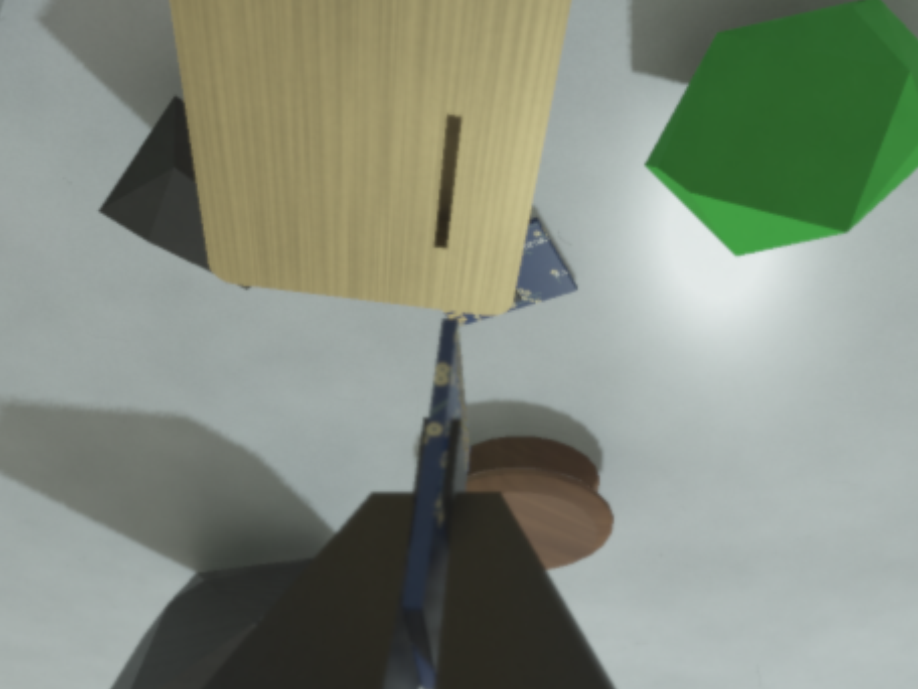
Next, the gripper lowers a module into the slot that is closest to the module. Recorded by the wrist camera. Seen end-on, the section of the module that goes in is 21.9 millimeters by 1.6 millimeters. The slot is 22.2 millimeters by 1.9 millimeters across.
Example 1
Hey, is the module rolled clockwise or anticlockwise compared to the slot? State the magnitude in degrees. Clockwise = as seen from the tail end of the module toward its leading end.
9 degrees anticlockwise

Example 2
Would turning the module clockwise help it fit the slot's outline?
Yes.

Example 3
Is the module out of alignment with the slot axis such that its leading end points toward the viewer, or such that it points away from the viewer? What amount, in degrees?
1 degree toward

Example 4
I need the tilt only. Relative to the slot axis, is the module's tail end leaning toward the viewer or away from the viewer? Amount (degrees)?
1 degree away

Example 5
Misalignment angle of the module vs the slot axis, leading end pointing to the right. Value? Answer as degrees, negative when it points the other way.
1

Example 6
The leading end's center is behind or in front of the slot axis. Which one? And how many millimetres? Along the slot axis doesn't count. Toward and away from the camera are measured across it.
5 mm in front

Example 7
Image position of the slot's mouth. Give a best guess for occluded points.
(447, 186)

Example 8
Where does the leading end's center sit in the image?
(457, 387)

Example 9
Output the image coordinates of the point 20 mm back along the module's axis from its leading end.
(437, 552)

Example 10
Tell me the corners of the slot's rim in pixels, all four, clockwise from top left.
(446, 114), (462, 116), (447, 249), (433, 247)

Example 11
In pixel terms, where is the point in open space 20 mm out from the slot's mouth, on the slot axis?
(434, 294)

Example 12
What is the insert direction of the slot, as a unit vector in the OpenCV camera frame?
[0.03, -0.81, 0.58]

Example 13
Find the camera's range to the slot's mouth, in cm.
13.8 cm

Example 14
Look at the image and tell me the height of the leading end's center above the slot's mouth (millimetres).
39

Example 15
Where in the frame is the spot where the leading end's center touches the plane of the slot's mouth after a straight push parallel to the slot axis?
(477, 156)

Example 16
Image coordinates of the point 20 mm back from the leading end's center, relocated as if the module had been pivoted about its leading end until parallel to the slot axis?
(443, 551)

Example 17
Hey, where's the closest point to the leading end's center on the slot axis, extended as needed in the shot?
(421, 415)
